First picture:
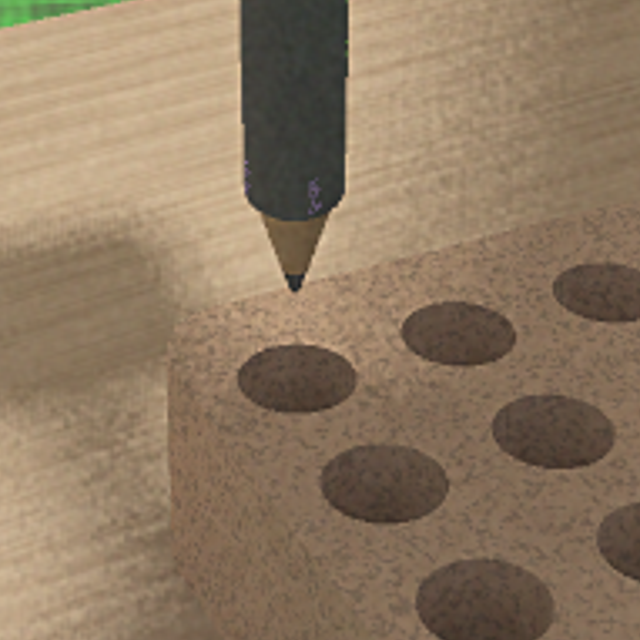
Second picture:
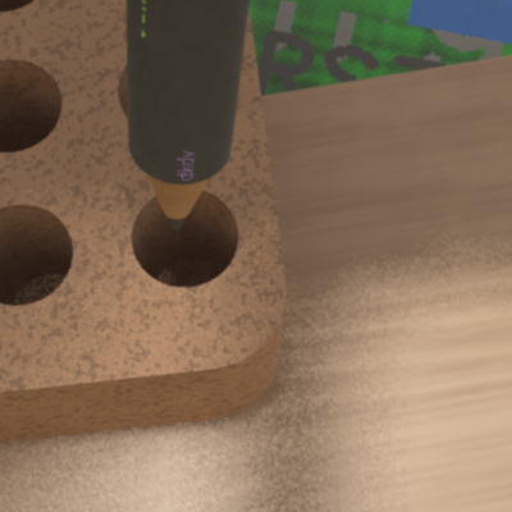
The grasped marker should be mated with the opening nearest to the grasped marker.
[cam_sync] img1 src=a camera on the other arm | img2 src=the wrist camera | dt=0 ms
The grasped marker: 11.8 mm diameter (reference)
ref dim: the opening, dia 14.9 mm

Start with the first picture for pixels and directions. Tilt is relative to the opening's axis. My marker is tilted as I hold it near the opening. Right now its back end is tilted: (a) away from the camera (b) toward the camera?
b
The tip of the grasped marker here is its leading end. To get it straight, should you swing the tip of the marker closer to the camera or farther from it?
closer
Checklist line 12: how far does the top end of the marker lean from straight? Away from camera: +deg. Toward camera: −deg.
-13°
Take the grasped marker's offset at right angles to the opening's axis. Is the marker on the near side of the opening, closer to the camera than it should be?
No
